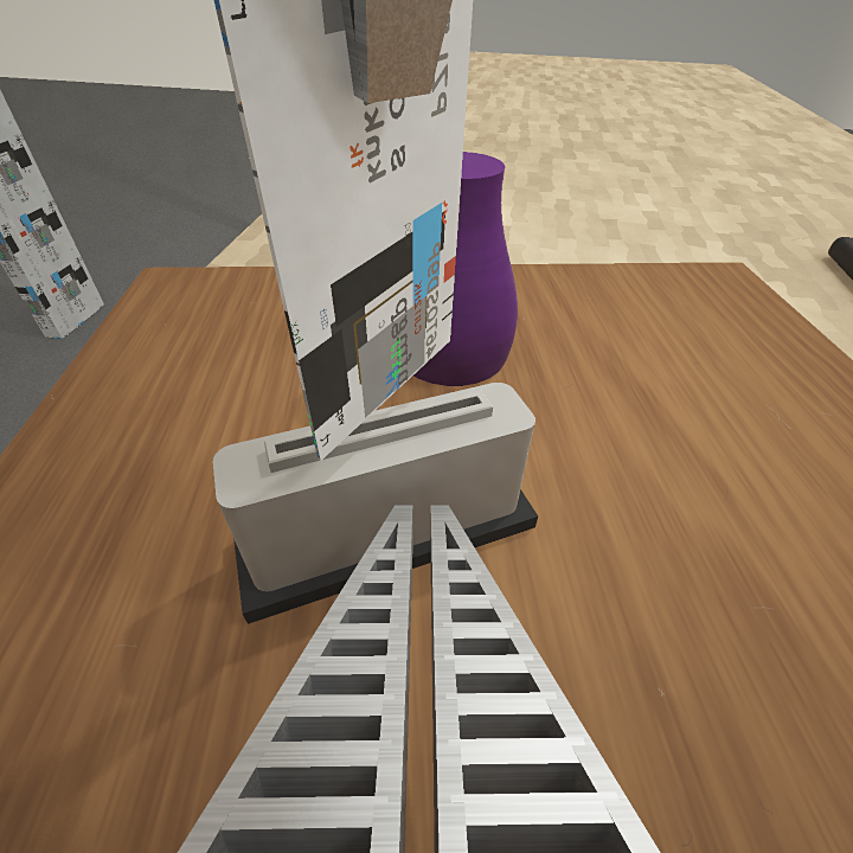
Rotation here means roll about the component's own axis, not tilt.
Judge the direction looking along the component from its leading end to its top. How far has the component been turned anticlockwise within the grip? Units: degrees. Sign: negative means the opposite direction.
-22
